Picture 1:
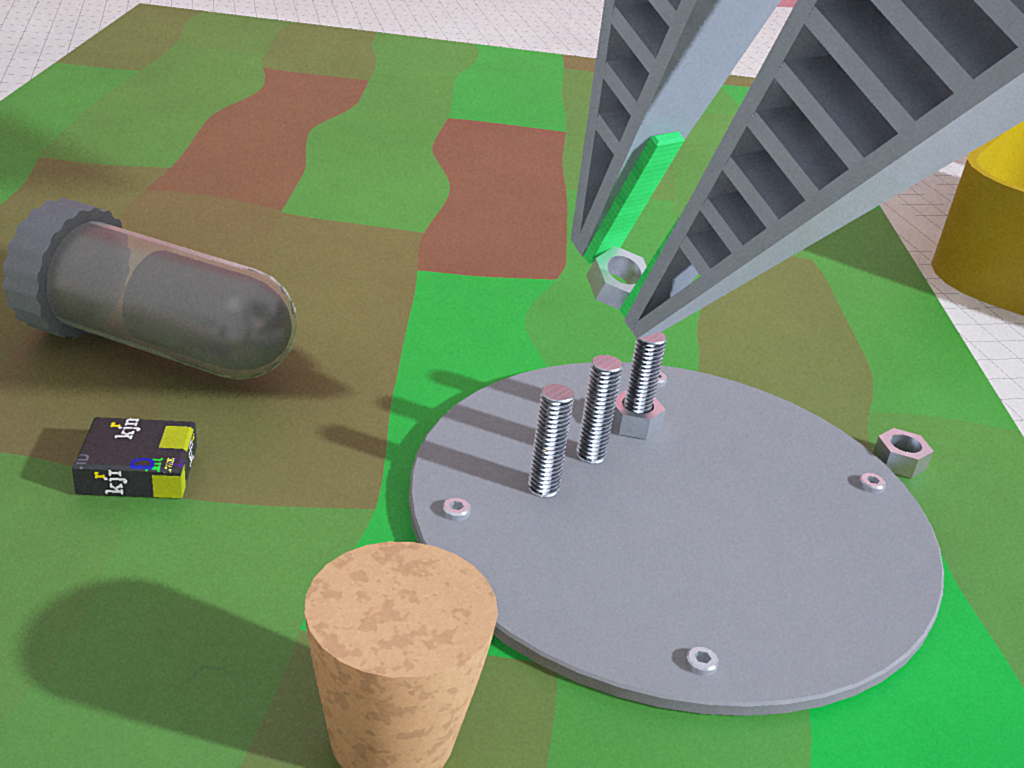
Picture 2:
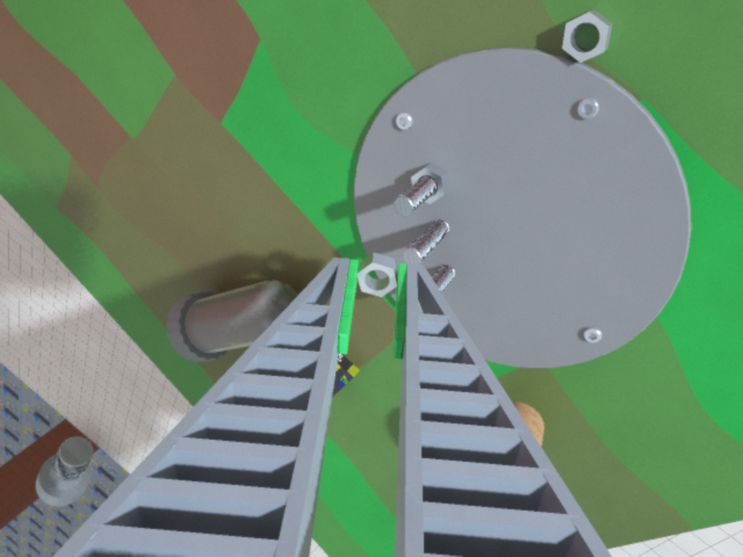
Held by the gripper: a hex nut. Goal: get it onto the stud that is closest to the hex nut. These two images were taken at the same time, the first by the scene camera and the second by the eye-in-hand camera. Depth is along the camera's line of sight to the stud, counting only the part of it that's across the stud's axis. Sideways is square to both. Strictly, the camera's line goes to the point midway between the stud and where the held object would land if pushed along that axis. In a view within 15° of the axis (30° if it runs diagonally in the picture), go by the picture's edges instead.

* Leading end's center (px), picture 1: (613, 287)
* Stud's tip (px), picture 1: (607, 362)
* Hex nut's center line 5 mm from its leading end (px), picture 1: (624, 270)
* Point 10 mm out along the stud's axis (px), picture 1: (616, 315)
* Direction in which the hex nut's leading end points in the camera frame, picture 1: [-0.31, 0.55, 0.78]
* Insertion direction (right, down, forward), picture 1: [-0.11, 0.84, 0.53]
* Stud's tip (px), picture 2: (411, 257)
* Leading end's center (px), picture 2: (378, 269)
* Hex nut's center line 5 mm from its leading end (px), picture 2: (377, 279)
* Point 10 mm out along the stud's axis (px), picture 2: (395, 273)
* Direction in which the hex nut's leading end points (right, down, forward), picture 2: [0.06, -0.58, 0.81]
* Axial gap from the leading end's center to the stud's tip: 0.013 m
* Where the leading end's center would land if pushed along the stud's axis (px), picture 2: (400, 248)
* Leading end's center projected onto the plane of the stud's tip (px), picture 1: (602, 350)

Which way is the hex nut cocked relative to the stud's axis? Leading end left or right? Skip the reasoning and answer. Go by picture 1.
Left

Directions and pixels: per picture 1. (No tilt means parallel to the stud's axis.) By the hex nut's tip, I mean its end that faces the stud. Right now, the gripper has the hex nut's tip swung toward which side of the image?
Left

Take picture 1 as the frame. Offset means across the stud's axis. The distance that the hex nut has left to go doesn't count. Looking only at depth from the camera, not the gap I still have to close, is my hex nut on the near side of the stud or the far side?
It's on the far side.

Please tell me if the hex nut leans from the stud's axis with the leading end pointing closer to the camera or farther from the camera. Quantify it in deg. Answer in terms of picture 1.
Farther, 19.8°

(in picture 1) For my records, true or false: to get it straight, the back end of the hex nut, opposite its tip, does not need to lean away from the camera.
False
